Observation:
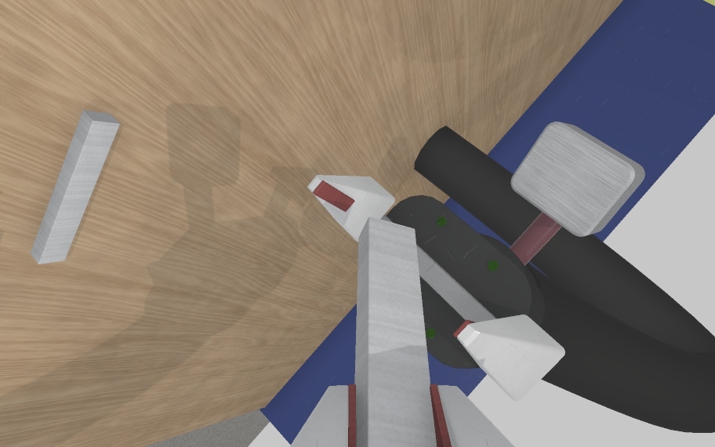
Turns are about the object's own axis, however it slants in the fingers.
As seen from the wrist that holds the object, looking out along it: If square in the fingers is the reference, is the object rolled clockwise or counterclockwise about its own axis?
Clockwise
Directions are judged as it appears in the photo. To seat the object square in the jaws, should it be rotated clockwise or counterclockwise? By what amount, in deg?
Counterclockwise, 19°
